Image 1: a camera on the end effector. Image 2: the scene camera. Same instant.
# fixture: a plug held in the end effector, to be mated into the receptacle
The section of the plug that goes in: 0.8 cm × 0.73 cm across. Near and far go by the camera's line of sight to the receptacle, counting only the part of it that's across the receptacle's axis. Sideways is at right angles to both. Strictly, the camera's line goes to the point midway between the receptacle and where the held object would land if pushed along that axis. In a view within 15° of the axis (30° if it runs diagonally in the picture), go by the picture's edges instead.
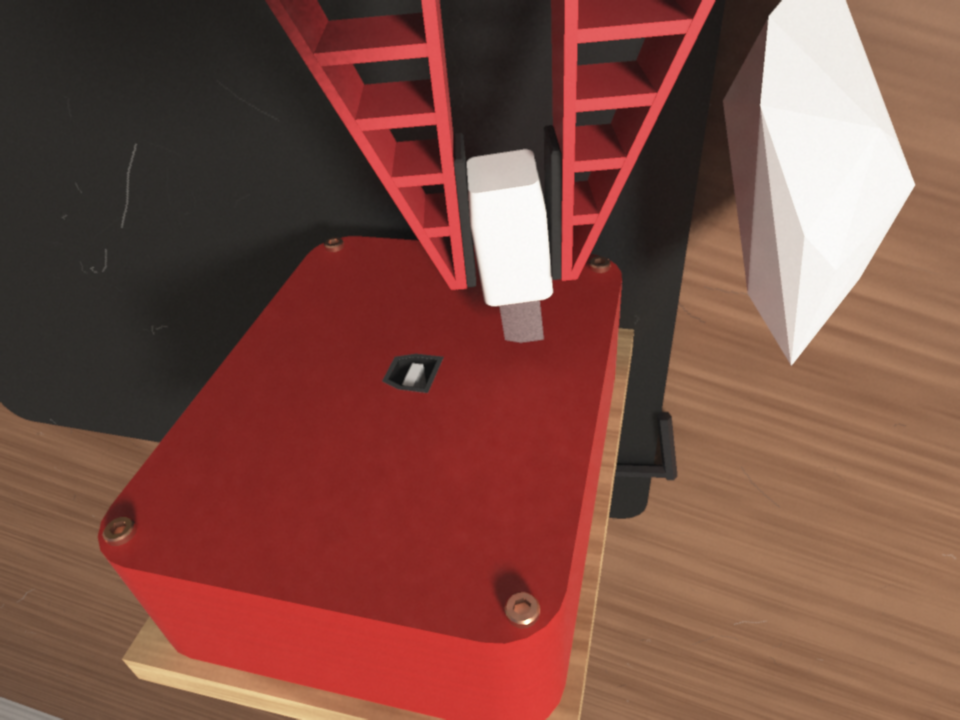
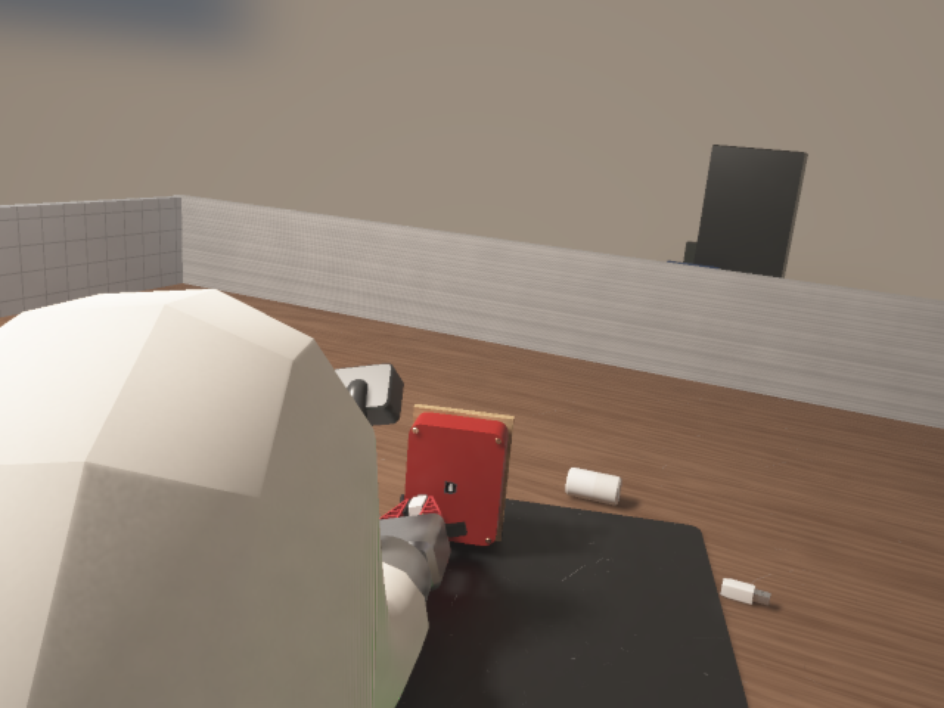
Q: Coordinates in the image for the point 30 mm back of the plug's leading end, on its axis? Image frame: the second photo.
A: (417, 510)
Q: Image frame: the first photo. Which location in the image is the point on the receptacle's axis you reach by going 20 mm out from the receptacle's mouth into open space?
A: (396, 288)
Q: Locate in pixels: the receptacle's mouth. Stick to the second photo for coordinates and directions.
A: (450, 487)
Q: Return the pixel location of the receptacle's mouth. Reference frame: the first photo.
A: (412, 371)
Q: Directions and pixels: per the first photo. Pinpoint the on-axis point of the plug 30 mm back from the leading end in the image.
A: (505, 201)
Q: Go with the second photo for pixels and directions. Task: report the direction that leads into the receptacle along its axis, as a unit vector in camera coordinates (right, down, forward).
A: [0.14, -0.26, 0.96]
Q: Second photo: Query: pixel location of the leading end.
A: (423, 498)
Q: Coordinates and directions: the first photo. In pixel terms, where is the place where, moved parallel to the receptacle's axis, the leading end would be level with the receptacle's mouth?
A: (523, 350)
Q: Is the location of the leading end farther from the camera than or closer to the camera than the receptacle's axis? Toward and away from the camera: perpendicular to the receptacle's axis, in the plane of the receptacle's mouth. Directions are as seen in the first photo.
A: farther
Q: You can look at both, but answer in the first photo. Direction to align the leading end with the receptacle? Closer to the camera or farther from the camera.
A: closer
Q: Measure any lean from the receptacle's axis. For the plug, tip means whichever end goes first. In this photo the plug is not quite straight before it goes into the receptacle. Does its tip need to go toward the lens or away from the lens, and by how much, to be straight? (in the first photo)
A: Toward the lens, 7°
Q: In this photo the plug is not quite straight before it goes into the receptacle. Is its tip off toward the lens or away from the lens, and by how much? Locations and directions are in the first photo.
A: Away from the lens, 7°
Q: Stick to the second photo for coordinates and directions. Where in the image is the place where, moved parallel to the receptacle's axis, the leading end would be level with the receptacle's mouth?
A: (424, 495)
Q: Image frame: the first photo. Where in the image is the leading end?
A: (522, 327)
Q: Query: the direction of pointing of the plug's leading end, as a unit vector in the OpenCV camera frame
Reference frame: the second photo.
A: [0.09, -0.12, 0.99]
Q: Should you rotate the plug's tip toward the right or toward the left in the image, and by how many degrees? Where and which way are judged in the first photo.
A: Toward the left, 4°
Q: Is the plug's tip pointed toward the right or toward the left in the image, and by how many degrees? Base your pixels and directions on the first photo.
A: Toward the right, 4°
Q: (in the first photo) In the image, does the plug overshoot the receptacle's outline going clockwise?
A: No.
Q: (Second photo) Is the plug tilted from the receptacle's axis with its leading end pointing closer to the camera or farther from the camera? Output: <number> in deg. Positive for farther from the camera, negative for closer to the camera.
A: +8
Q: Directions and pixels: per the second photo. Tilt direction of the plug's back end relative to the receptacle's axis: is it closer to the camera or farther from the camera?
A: closer
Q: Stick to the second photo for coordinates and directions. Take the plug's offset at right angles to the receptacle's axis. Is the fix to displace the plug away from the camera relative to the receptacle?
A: No
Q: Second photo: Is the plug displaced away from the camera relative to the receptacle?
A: Yes
